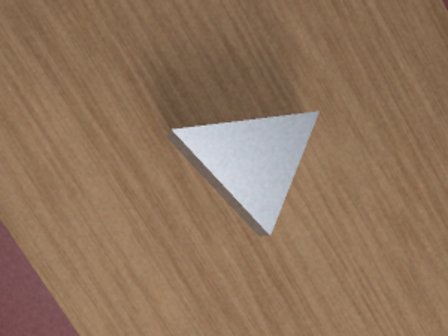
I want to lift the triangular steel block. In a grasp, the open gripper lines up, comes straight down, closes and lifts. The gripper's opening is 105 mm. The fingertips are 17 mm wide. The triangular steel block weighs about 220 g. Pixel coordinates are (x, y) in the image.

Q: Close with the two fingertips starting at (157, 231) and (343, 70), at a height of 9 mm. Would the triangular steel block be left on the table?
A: No.
